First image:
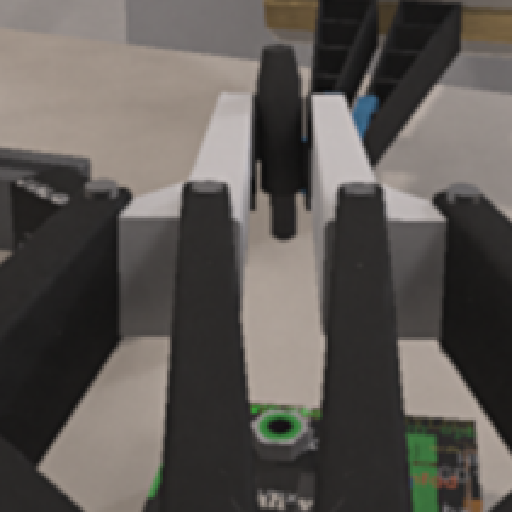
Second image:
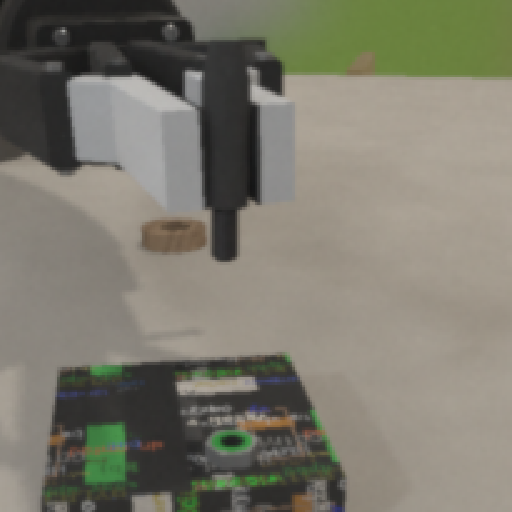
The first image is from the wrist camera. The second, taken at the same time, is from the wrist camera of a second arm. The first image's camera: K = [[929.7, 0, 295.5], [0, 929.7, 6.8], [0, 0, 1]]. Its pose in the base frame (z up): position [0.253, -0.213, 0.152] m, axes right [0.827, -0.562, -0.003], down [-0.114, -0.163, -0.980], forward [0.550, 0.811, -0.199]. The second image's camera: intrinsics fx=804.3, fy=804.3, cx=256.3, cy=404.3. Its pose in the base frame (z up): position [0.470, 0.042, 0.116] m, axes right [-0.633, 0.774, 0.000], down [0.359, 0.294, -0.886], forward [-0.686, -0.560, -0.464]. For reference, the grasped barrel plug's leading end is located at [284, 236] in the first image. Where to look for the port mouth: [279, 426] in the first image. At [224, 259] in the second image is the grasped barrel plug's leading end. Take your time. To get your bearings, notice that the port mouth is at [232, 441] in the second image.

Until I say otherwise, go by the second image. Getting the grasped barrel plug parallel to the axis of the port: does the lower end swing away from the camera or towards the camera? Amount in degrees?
away, 1°
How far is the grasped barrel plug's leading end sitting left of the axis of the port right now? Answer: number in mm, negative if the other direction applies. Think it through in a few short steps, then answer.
Lower end at [224, 259], port at [232, 441]
Gap along the axis ≈ 43.3 mm
Pushed straight in, it lands at [228, 444]
Its miss has a component of 3.7 px left
Scale that way ≈ 4.38 px/mm
Offset = 3.7 / 4.38 = 0.8 mm
Answer: 0.8
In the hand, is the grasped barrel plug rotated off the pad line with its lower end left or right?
left
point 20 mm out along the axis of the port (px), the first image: [279, 342]
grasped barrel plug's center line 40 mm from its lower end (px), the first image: [278, 50]
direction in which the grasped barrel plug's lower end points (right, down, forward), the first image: [0.03, 0.98, 0.21]
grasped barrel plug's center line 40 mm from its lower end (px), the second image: [225, 43]
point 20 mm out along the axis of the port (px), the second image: [230, 361]
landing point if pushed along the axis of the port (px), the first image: [285, 423]
